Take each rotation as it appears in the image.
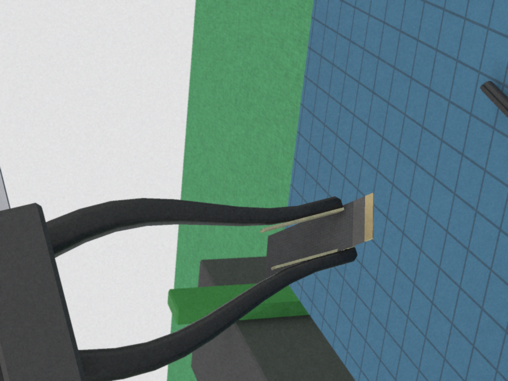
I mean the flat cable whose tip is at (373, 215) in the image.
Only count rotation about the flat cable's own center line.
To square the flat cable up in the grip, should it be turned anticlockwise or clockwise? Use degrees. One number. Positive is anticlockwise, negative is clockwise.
30.4
